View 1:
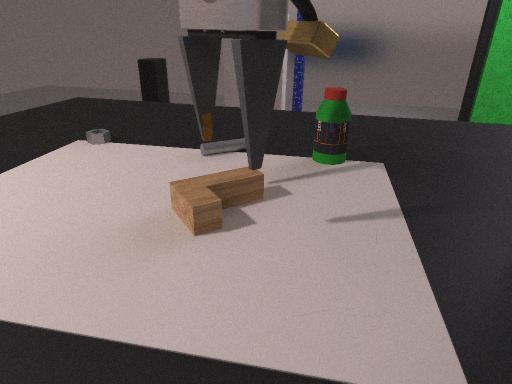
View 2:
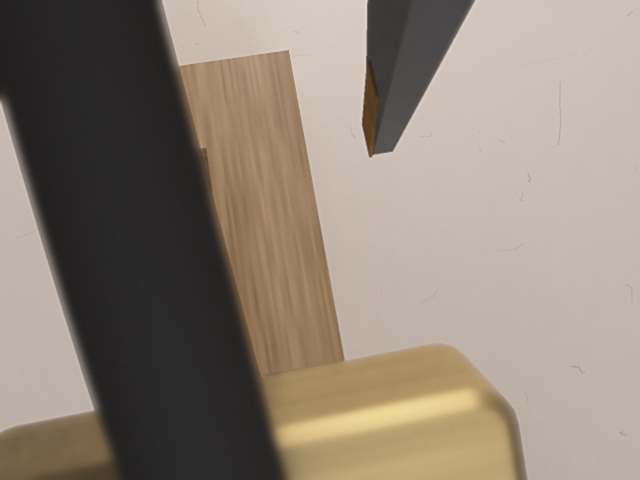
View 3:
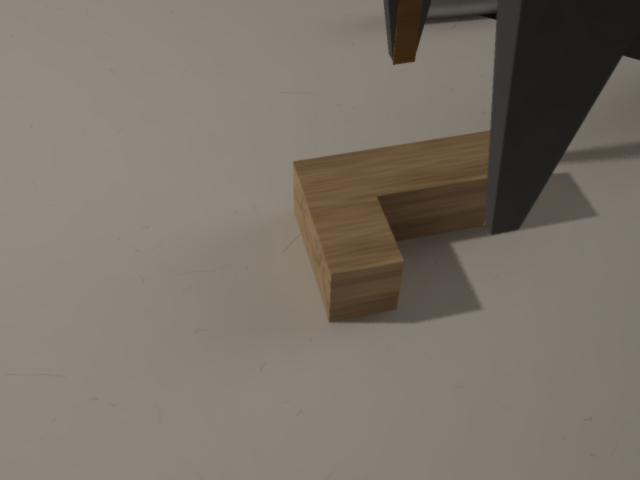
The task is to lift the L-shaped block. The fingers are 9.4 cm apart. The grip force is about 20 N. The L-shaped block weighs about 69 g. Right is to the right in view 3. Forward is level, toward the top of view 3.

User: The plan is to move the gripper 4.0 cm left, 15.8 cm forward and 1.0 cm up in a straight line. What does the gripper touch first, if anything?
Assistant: Nothing
